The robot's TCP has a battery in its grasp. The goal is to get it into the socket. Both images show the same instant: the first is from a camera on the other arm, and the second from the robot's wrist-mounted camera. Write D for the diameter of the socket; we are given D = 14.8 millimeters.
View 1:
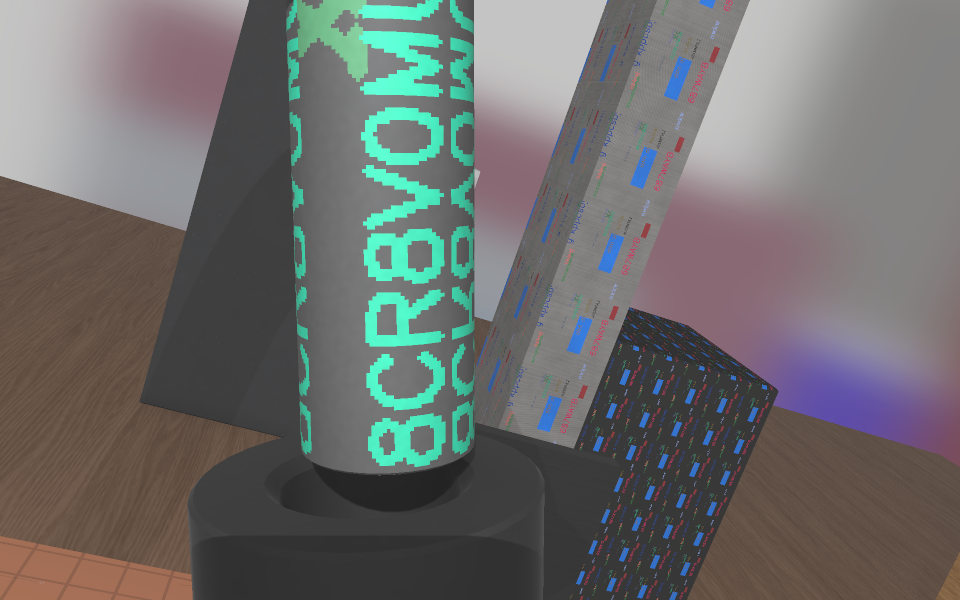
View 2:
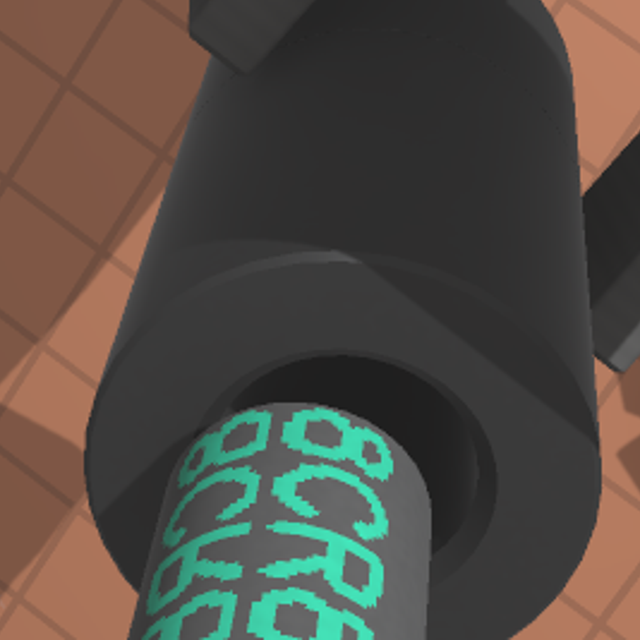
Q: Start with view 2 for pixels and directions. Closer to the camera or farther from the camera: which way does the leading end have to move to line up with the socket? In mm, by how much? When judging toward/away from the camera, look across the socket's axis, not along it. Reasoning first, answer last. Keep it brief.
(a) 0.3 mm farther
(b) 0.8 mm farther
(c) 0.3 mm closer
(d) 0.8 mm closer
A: View 2: leading end at (298, 511), socket at (341, 482)
View 1: leading end at (388, 447), socket at (371, 475)
Let g be the gap along the axis, d the offset away from view 2's camera, and s the offset to the right in view 2
s ≈ -2.1 mm
In view 2 it looks 1.7 mm out along the axis: 0.6 g + 0.8 d + 0.01 s = 1.7
In view 1 it looks 2.3 mm out along the axis: 0.94 g + 0.32 d - 0.15 s = 2.3
Solving: g = 1.9 mm, d = 0.8 mm
Answer: d

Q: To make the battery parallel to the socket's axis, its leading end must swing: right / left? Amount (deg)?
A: 0 degrees
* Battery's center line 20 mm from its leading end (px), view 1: (384, 206)
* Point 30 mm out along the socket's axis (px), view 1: (362, 98)
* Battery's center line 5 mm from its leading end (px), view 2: (289, 573)
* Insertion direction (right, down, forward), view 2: [0.02, -0.35, 0.94]
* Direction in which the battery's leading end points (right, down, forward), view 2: [0.02, -0.35, 0.94]
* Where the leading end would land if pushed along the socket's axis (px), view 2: (301, 490)
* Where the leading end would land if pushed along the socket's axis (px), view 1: (389, 467)
